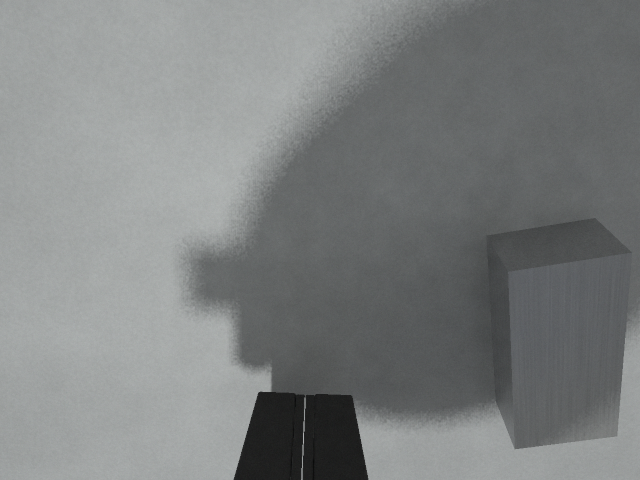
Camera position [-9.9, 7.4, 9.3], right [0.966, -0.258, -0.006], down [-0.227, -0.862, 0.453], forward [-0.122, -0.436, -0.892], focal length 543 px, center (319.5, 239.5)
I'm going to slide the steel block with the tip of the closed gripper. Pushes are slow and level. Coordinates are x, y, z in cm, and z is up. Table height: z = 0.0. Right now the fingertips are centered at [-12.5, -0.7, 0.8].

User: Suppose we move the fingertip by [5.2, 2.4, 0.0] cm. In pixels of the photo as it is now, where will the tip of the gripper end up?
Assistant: [548, 264]

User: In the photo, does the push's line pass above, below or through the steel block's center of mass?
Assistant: Above it

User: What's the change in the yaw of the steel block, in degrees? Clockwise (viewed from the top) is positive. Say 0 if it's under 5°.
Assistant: 42
